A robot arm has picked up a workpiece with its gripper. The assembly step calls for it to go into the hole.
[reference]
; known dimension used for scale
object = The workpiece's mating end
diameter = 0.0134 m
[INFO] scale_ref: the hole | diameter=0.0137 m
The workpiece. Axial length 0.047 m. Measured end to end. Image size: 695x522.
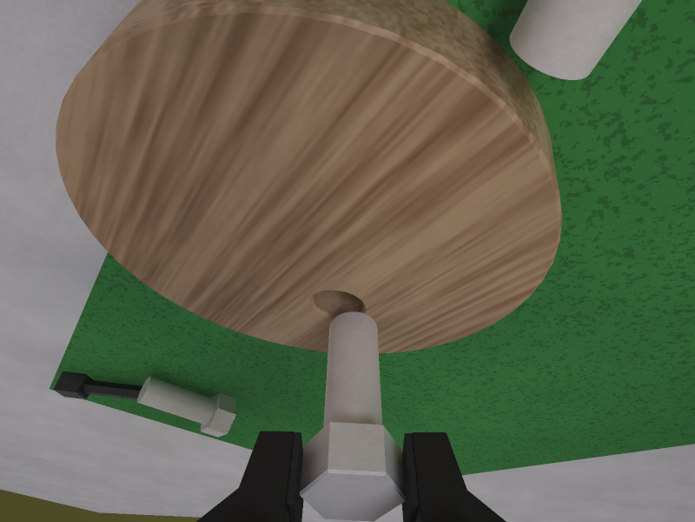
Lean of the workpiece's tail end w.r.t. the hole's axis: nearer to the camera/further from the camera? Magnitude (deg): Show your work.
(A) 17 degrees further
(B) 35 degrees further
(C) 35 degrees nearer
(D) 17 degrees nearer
If it were straight, the workpiece would be seen about 62° from end-on
It's seen about 45° from end-on
Its tail end leans 62 - 45 = 17° nearer to the camera, so its leading end points further from the camera
So: D
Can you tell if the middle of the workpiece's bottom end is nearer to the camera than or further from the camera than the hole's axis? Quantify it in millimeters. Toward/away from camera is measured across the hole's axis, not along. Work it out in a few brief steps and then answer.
Leading end at (353, 329), hole at (337, 305)
Gap along the axis ≈ 2.3 mm
Pushed straight in, it lands at (354, 322)
Its miss has a component of 13.3 px further from the camera
Scale that way ≈ 1.78 px/mm
Offset = 13.3 / 1.78 = 7.5 mm
So: 7.5 mm further
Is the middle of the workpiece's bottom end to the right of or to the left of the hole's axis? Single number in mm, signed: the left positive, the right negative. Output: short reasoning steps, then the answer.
Leading end at (353, 329), hole at (337, 305)
Gap along the axis ≈ 2.3 mm
Pushed straight in, it lands at (354, 322)
Its miss has a component of 19.0 px to the right
Scale that way ≈ 3.62 px/mm
Offset = 19.0 / 3.62 = 5.2 mm
So: -5.2
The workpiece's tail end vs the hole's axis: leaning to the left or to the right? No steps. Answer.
right
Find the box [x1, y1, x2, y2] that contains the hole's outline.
[313, 291, 363, 318]
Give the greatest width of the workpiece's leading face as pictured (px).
48
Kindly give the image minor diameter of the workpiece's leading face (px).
34
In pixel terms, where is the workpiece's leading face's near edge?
(355, 311)
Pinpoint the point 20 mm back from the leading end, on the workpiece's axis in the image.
(353, 387)
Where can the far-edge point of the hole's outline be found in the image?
(336, 317)
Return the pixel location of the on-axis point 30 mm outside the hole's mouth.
(318, 416)
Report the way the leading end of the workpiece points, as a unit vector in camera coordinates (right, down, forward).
[0.01, -0.59, 0.80]
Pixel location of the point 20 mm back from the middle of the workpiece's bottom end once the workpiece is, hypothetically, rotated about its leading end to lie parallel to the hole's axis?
(342, 398)
